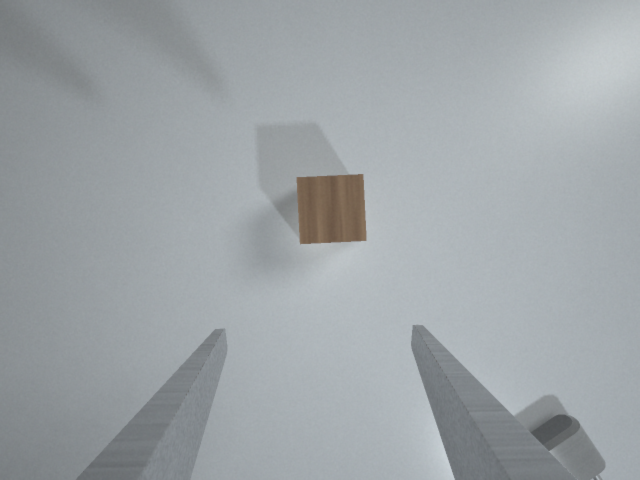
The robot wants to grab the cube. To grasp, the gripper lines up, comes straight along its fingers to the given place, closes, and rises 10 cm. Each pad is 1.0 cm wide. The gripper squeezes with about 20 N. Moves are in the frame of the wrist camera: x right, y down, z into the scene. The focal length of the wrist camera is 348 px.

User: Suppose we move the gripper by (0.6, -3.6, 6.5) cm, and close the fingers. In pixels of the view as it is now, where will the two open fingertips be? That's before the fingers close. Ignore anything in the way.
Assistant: (271, 231) and (389, 229)

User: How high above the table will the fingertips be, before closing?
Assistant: 4.5 cm

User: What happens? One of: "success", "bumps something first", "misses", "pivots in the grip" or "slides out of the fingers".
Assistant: misses

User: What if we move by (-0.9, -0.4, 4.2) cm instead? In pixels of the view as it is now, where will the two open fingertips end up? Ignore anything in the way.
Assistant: (231, 303) and (366, 301)

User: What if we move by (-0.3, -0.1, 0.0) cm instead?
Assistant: (218, 335) and (403, 331)
